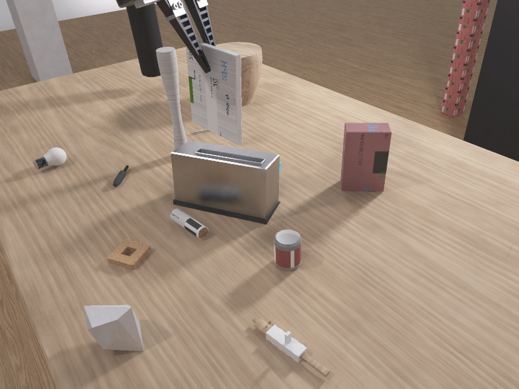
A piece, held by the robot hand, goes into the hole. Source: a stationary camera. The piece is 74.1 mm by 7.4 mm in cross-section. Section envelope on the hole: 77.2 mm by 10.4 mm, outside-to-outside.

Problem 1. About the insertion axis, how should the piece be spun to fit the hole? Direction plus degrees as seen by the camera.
CCW 24°
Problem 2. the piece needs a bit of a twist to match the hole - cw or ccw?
ccw
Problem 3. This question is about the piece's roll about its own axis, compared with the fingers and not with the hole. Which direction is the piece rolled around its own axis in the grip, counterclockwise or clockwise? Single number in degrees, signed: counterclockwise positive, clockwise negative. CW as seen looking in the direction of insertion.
-24
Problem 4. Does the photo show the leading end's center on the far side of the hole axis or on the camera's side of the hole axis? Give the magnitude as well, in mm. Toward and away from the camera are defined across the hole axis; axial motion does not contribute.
Unclear from this view: probably between 17 mm to the camera's side and 5 mm to the camera's side. I'd look again from closer, or from another side.
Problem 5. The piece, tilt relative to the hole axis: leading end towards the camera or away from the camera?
away
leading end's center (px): [216, 132]
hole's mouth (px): [229, 155]
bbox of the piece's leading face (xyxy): [192, 120, 241, 144]
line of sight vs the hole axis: 67 degrees
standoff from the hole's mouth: 30 mm
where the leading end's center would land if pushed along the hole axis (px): [217, 158]
